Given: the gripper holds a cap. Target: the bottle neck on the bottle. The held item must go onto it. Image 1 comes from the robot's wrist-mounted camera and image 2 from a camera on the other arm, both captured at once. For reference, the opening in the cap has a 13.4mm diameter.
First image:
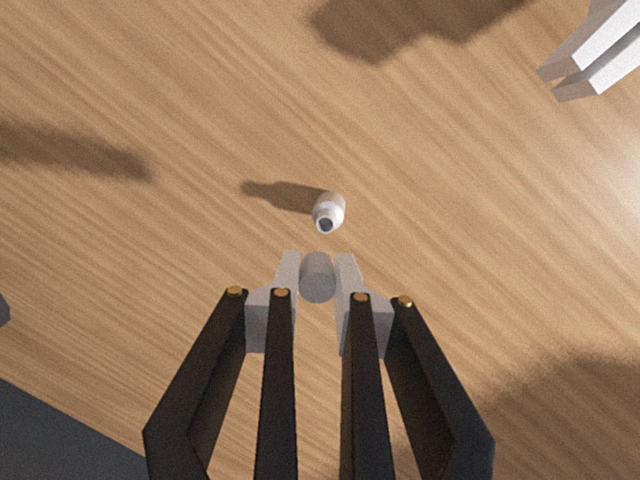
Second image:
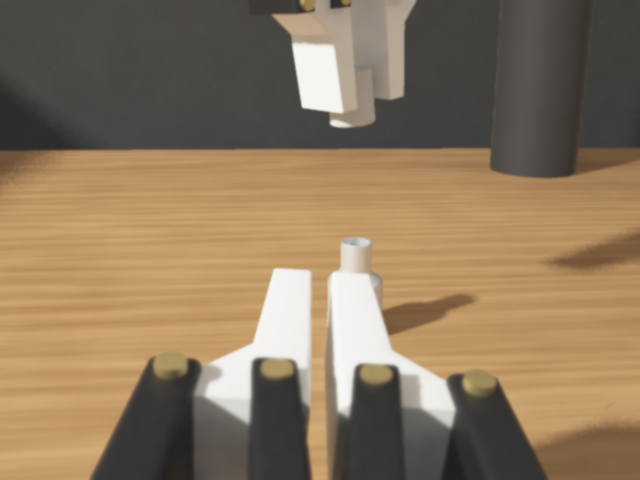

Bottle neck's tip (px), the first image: (325, 224)
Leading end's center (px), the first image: (317, 265)
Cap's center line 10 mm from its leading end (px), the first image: (317, 277)
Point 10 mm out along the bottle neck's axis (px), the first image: (323, 231)
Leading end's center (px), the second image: (352, 122)
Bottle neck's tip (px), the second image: (356, 241)
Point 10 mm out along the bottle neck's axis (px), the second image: (357, 216)
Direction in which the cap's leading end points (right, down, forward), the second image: [0.09, 0.92, 0.38]
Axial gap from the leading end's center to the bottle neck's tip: 44.8 mm
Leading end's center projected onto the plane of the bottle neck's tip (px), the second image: (349, 240)
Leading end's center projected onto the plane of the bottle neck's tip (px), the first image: (326, 229)
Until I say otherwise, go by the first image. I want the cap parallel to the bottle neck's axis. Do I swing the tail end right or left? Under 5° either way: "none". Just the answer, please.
Left
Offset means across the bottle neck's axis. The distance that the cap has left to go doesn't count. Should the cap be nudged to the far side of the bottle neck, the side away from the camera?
No
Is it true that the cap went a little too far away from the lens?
Yes
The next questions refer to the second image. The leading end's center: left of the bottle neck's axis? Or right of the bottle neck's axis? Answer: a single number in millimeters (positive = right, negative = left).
-2.7
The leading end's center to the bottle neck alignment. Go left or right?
Right
